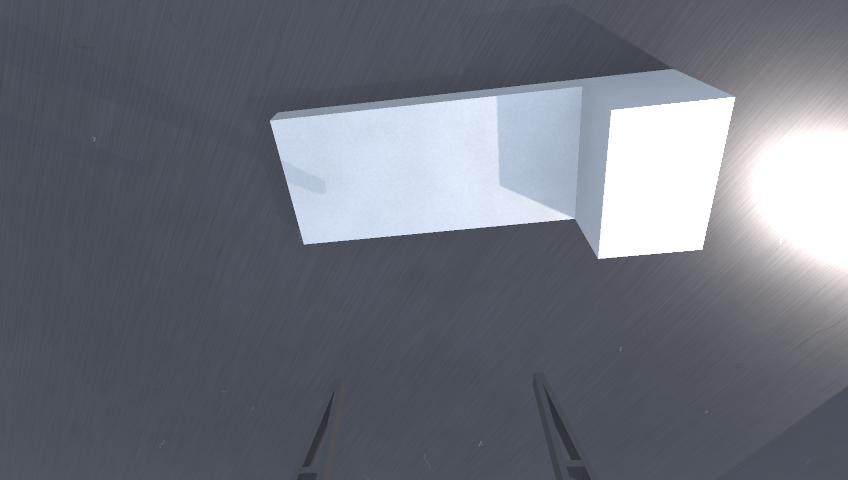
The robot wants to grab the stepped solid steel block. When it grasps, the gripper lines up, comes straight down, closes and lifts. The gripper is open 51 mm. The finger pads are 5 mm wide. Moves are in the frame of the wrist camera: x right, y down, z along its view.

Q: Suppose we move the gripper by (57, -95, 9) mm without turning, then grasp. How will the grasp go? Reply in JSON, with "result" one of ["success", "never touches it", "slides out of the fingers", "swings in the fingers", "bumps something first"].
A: {"result": "never touches it"}
